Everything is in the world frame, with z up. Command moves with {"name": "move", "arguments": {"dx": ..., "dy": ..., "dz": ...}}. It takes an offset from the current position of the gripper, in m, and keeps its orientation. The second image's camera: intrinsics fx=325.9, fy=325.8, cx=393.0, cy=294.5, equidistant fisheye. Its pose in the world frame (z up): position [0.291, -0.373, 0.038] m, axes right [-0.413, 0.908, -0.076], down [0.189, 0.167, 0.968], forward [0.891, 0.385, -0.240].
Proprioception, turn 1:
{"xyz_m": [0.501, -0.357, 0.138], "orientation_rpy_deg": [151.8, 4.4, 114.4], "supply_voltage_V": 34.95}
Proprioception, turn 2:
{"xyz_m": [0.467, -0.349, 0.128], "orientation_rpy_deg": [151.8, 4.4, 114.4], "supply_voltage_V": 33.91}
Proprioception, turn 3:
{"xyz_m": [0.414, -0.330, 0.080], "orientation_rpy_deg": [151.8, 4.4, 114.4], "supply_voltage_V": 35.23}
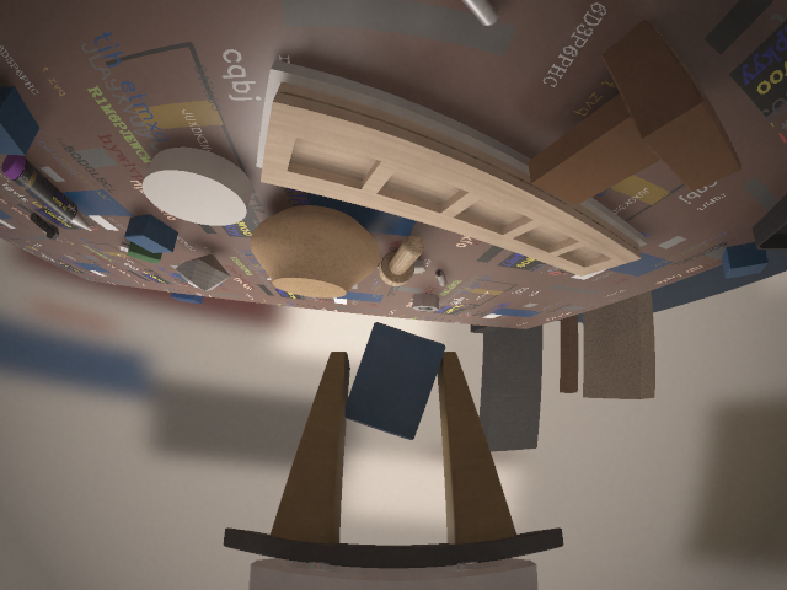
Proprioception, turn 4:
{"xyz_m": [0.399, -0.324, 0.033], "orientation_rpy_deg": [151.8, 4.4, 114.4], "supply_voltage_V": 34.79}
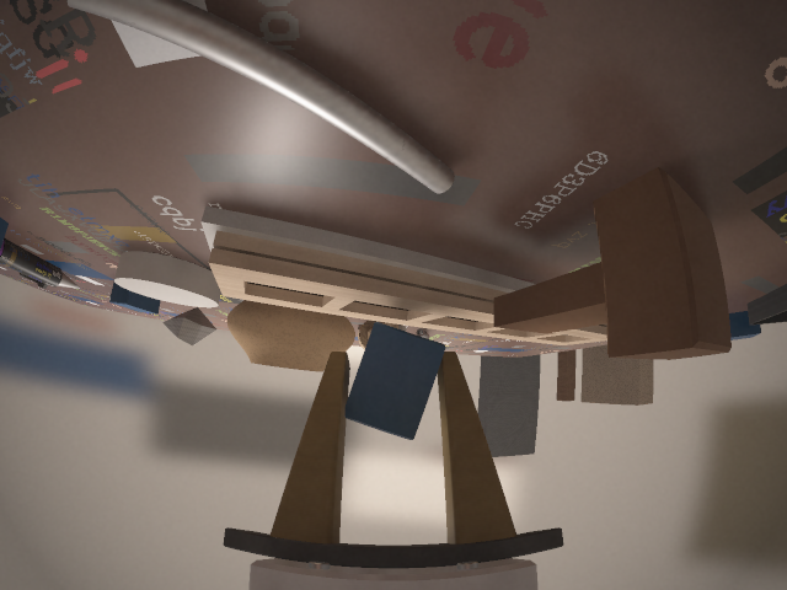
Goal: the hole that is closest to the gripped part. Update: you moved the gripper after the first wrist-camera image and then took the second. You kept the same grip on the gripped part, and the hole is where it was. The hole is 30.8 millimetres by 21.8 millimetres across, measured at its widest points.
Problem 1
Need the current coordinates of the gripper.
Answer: [0.399, -0.324, 0.033]
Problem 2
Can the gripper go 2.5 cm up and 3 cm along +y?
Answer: {"name": "move", "arguments": {"dx": 0.000, "dy": 0.030, "dz": 0.025}}
